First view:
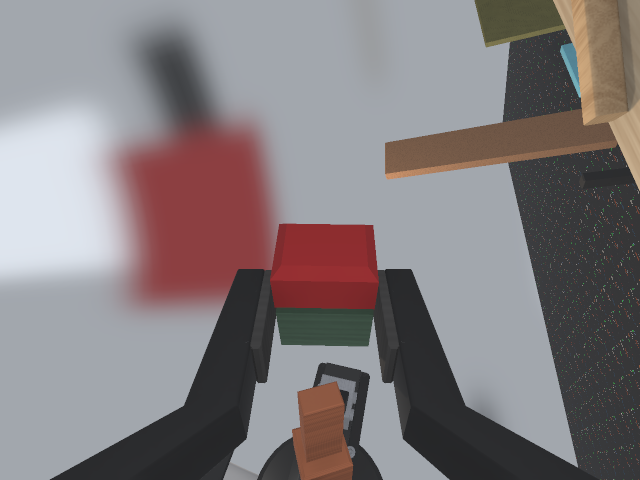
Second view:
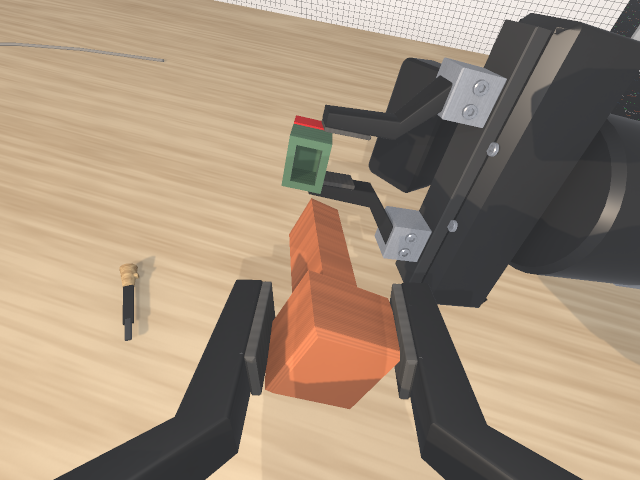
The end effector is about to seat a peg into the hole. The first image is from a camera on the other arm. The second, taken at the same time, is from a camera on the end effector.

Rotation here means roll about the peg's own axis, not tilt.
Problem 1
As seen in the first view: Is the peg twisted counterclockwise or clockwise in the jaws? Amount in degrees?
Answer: 30° counterclockwise

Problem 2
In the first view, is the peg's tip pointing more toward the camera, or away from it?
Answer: Toward

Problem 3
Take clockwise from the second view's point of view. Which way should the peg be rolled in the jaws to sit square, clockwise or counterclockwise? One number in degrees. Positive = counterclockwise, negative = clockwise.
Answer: 30

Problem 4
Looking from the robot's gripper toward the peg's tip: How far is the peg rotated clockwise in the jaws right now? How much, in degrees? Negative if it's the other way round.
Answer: 30

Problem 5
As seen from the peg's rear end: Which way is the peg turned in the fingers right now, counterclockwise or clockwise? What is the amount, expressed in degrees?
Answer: 30° clockwise
